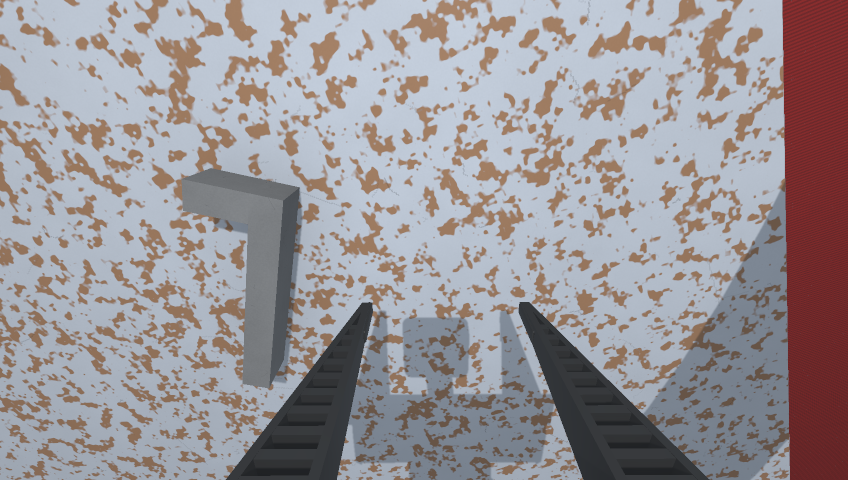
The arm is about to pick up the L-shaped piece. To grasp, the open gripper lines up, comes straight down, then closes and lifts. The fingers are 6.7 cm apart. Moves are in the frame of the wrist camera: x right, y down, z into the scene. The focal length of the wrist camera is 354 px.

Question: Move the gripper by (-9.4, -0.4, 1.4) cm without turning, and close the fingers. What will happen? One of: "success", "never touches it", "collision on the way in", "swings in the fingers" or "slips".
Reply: never touches it
